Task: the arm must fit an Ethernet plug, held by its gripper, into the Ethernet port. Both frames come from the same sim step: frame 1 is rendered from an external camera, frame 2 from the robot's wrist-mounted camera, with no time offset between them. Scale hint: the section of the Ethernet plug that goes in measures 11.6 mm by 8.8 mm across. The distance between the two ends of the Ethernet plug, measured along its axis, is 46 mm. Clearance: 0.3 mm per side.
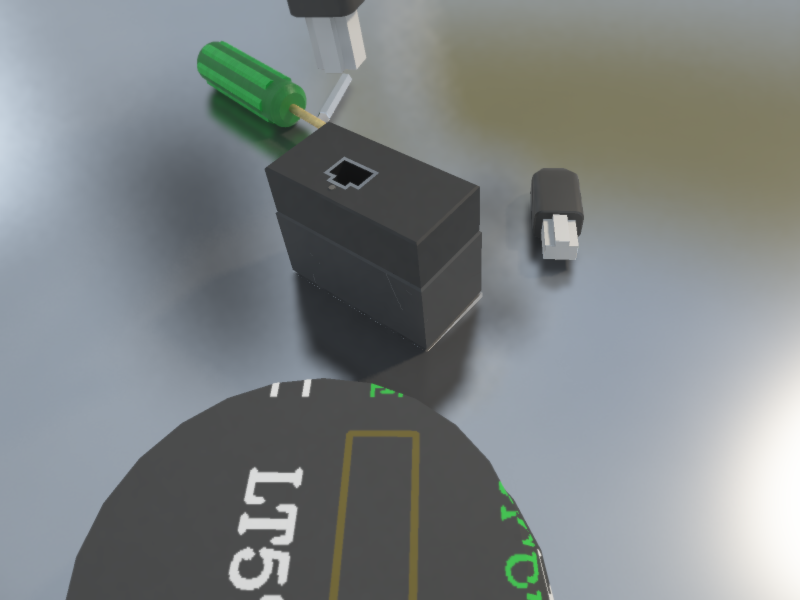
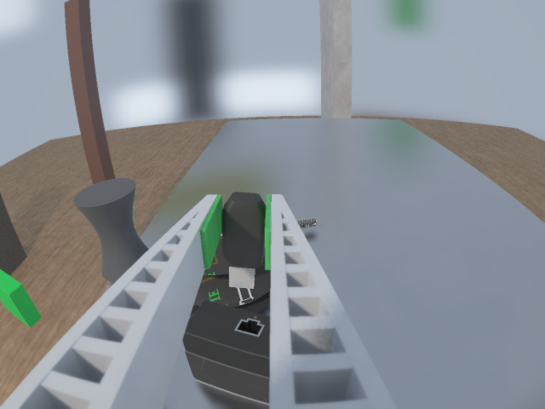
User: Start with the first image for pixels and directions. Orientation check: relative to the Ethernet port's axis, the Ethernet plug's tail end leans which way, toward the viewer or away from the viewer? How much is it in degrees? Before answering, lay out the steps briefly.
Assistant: If it were straight, the Ethernet plug would be seen about 61° from end-on
It's seen about 67° from end-on
Its tail end leans 67 - 61 = 6° away from the viewer, so its leading end points toward the viewer
So: 6° away
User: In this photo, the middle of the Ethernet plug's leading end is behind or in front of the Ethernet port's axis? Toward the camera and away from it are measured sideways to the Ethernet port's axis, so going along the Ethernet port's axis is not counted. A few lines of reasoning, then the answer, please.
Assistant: The first image: leading end at (342, 64), Ethernet port at (351, 172)
The second image: leading end at (242, 283), Ethernet port at (249, 327)
Let g be the gap along the axis, d the offset away from the first image's camera, and s the offset to the right in the first image
s ≈ 2.7 mm
In the first image it looks 28.5 mm out along the axis: 0.79 g + 0.61 d - 0.01 s = 28.5
In the second image it looks 21.5 mm out along the axis: 0.69 g - 0.68 d - 0.27 s = 21.5
Solving: g = 34.4 mm, d = 2.2 mm
So: behind
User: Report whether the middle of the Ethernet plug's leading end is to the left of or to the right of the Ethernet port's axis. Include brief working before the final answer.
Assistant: Leading end at (342, 64), Ethernet port at (351, 172)
Gap along the axis ≈ 34.4 mm
Pushed straight in, it lands at (359, 167)
Its miss has a component of 8.9 px to the right
Scale that way ≈ 3.26 px/mm
Offset = 8.9 / 3.26 = 2.7 mm
So: right
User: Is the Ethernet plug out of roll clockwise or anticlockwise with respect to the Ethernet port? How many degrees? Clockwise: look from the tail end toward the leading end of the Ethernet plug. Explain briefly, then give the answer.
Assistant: Across its leading end, its midline runs from (323, 63) to (361, 64)
Matched to the Ethernet port, that would run from (327, 60) to (357, 67)
So it's rolled about 19° anticlockwise
So: 19° anticlockwise
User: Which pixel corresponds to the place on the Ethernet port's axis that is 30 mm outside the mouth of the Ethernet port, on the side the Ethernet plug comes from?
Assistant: (335, 84)
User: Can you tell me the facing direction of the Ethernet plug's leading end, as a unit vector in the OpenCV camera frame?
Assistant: [0.15, 0.71, 0.69]
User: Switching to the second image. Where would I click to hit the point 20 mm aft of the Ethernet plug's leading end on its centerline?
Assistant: (243, 250)
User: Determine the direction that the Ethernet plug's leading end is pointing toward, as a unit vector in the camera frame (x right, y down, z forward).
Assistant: [-0.08, 0.89, 0.46]
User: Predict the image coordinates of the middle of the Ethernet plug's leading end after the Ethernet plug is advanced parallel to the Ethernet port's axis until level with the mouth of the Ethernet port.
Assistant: (246, 331)
